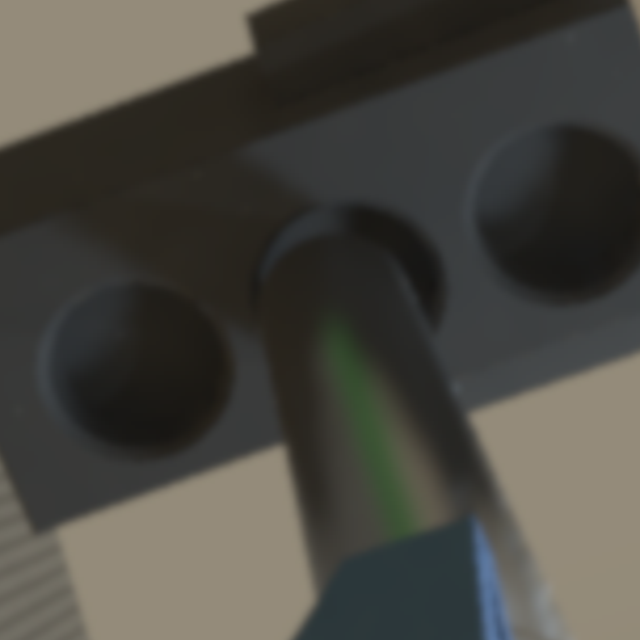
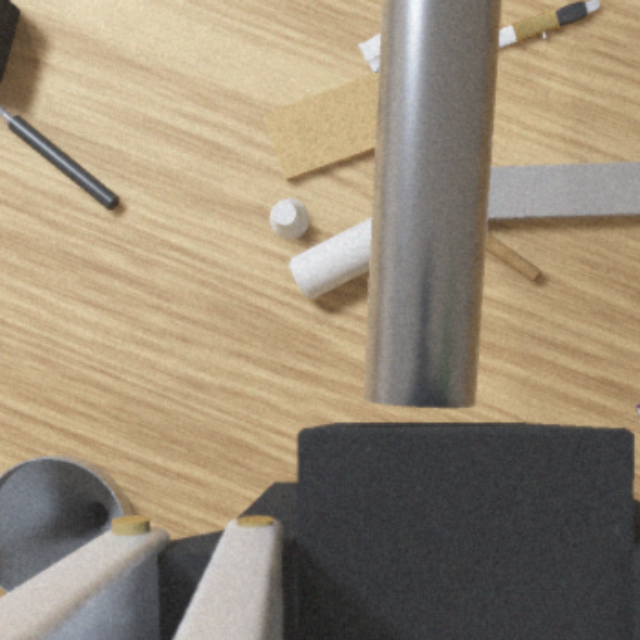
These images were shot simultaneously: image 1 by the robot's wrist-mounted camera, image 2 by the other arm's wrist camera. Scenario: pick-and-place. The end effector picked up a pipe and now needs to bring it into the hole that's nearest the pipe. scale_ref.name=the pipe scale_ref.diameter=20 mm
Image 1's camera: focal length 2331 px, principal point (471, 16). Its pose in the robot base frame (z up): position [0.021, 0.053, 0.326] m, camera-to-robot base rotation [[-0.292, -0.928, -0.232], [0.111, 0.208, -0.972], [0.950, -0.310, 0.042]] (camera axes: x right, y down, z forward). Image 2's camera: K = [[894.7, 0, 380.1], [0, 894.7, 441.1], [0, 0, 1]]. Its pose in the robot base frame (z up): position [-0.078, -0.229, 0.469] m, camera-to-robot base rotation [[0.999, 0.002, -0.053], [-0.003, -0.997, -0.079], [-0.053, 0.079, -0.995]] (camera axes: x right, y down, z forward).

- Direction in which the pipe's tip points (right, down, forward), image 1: [-0.14, -0.14, 0.98]
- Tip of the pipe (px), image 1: (334, 308)
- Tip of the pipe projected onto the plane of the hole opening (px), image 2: (419, 424)
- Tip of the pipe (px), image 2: (419, 402)
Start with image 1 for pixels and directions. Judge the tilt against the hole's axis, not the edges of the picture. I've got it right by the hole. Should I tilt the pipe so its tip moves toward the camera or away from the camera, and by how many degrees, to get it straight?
Tip toward the camera, 4.7°
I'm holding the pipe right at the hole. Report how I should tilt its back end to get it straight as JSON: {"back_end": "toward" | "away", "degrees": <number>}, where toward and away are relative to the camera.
{"back_end": "away", "degrees": 4.7}
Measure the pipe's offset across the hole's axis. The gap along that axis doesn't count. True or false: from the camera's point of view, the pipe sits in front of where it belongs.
False
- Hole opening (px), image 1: (349, 291)
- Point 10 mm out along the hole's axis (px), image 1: (350, 318)
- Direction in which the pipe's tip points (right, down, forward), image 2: [-0.05, 0.99, 0.13]
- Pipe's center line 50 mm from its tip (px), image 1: (374, 428)
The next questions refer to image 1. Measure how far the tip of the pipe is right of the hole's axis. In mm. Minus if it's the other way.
-2
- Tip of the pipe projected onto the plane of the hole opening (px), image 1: (334, 297)
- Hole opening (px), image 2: (420, 424)
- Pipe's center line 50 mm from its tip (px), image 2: (435, 109)
